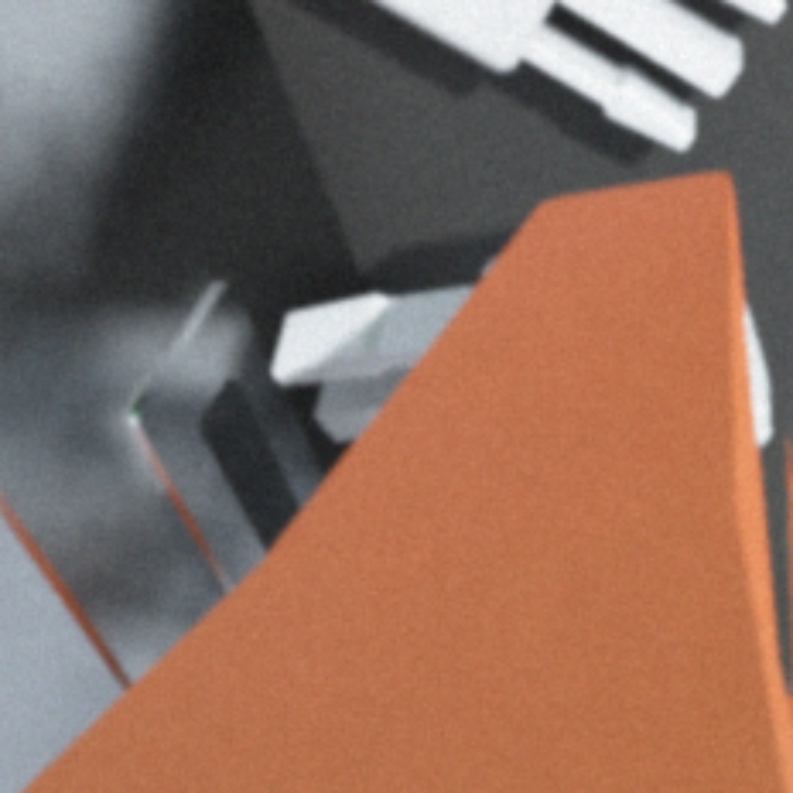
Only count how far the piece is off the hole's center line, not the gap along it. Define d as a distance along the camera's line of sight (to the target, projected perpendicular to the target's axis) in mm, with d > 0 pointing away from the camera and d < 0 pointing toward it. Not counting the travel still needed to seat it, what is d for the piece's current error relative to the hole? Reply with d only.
10

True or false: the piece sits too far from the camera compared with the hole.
True

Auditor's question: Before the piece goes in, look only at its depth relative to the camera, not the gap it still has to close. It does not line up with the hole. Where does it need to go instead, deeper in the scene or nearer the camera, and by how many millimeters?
Nearer the camera, 10 mm

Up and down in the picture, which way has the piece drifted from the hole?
Up

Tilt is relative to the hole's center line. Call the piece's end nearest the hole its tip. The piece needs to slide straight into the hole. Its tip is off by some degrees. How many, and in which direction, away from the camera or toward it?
2 degrees, away from the camera.

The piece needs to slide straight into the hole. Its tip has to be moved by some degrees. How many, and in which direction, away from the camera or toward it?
2 degrees, toward the camera.

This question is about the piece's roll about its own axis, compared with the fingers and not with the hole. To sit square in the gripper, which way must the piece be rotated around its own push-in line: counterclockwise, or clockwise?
It must be rotated clockwise, by 16 degrees.

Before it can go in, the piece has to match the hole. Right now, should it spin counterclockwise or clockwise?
clockwise
